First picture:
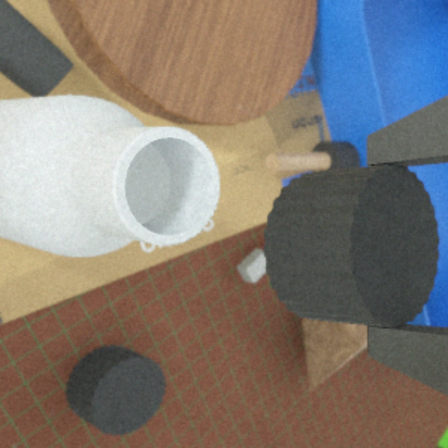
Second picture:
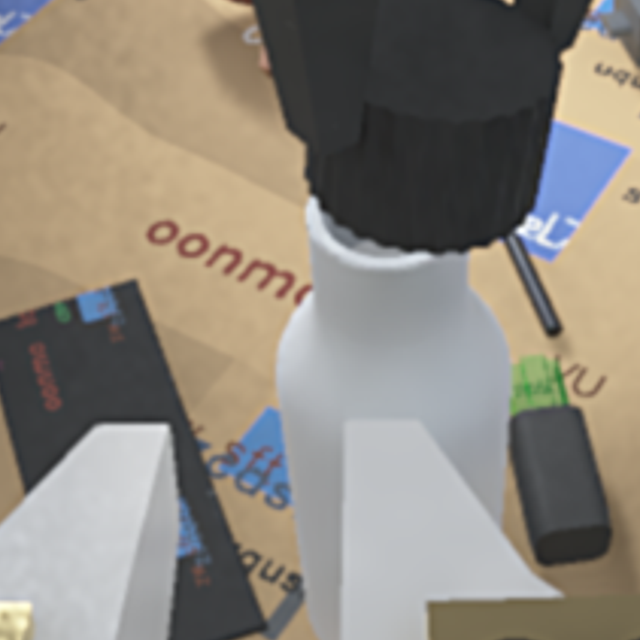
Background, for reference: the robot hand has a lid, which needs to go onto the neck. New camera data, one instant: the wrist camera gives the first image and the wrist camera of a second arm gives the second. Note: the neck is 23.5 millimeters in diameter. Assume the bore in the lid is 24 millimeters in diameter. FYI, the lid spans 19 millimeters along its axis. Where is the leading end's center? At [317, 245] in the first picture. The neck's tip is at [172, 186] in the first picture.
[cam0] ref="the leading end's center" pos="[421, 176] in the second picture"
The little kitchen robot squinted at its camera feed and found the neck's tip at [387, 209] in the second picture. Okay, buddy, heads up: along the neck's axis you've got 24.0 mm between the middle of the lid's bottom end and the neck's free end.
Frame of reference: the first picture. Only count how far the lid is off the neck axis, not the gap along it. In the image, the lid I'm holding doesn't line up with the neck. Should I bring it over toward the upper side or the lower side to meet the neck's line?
upper
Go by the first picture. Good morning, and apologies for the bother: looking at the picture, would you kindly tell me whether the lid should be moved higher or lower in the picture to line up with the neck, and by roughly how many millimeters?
Higher, by 7.3 mm
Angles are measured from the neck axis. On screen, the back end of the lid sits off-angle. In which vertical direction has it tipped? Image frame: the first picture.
Up
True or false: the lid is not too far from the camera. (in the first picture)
False
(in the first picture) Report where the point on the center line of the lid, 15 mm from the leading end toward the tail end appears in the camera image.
[380, 245]
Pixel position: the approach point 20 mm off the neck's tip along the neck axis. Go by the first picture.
[237, 194]
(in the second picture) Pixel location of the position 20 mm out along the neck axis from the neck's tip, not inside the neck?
[383, 102]
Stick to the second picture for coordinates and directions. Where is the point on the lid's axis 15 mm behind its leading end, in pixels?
[435, 76]
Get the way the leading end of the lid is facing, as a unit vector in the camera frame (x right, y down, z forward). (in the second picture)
[-0.07, 0.69, 0.72]
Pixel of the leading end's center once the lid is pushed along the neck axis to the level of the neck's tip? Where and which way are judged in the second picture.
[423, 307]
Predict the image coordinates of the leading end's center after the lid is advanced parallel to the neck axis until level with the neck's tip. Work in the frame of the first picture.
[238, 231]
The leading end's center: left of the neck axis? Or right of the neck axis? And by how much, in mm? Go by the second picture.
right, 4.6 mm
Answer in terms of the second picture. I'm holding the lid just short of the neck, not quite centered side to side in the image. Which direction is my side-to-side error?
Rightward.
